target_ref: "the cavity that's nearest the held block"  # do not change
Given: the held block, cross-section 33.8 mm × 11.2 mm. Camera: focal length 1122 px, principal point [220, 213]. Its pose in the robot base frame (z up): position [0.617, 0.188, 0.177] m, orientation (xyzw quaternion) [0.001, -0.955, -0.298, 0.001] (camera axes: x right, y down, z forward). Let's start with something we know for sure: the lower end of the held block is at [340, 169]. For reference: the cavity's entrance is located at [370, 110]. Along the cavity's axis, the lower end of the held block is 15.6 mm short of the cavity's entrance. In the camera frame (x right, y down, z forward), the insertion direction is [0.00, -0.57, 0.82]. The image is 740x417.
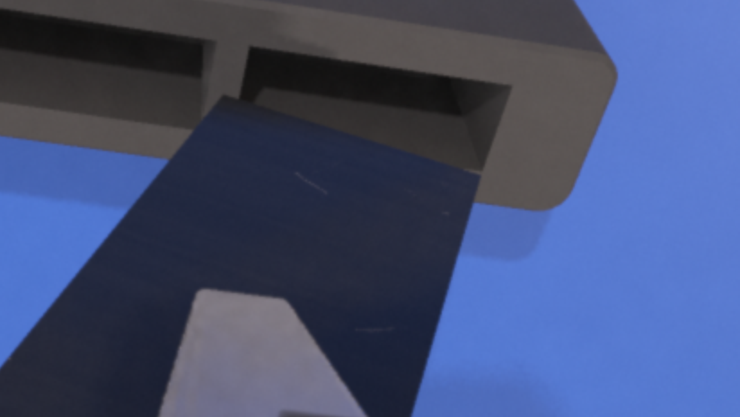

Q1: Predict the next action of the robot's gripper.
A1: Swing the held block's rear end 17 degrees to the right and 9 degrees further from the camera, pivoting on its tip. Shift the held block 5.3 mm to the right and 1.5 mm further from the camera. Then push it straight in.
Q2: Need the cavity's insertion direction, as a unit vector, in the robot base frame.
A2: [0.00, 0.00, -1.00]
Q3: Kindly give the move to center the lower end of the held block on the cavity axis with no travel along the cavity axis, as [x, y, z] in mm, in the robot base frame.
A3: [-5.5, 0.2, 0.0]
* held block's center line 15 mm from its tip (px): [310, 226]
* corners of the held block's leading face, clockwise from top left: [228, 97], [476, 175], [453, 241], [215, 163]
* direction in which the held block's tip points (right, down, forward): [0.32, -0.48, 0.82]
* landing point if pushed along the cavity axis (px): [330, 109]
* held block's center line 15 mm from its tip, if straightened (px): [352, 238]
